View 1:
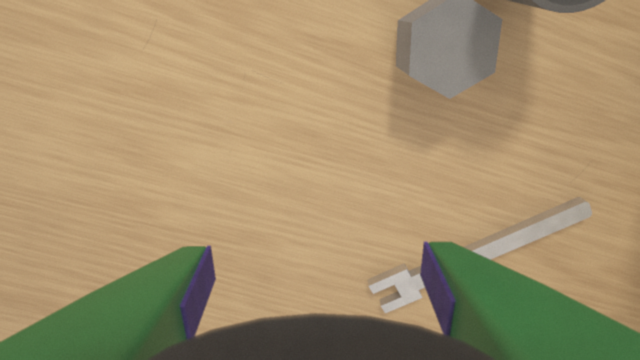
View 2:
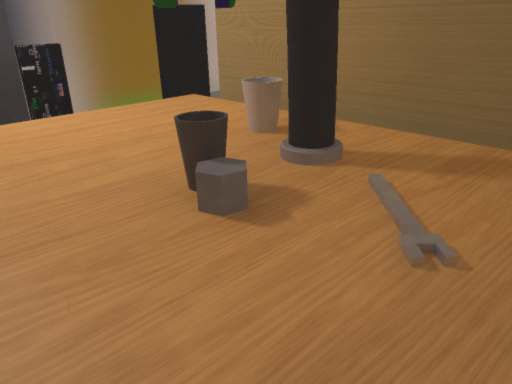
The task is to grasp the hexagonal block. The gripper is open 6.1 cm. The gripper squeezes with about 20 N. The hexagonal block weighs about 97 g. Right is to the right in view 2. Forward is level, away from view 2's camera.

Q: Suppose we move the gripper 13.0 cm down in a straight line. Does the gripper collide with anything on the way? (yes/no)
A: no
